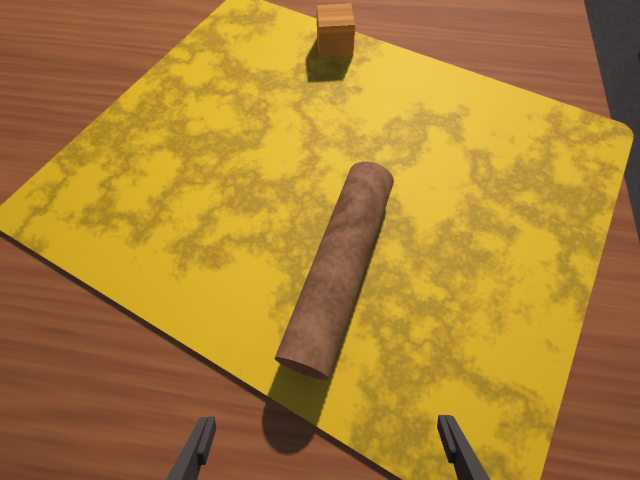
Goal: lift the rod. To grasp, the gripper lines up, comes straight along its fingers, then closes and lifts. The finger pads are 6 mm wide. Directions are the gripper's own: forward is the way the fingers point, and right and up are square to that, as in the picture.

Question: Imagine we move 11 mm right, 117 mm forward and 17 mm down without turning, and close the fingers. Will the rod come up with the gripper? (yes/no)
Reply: yes

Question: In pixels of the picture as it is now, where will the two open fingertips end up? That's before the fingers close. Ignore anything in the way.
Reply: (282, 294) and (403, 293)

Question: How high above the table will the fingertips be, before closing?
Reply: 8 mm

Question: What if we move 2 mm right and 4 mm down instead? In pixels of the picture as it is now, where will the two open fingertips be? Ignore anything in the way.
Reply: (222, 429) and (441, 428)

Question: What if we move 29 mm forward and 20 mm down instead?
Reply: (237, 405) and (414, 403)

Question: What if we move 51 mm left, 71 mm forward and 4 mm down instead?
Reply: (148, 317) and (296, 316)

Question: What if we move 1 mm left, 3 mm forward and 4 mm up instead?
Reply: (213, 405) and (432, 403)

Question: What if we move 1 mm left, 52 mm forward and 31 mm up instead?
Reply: (235, 270) and (409, 268)

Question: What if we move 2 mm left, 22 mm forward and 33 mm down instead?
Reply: (231, 442) and (410, 440)

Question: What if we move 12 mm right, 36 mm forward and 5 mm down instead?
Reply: (266, 364) and (442, 363)

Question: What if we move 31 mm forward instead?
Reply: (234, 361) and (417, 360)
